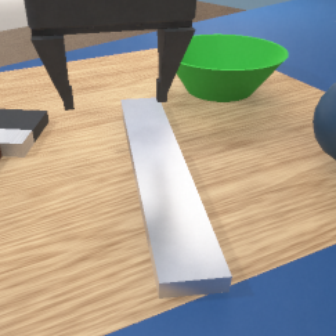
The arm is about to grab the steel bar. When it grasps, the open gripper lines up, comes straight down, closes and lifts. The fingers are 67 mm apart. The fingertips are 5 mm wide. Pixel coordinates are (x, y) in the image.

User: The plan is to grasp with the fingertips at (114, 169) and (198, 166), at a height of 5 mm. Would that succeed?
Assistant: Yes
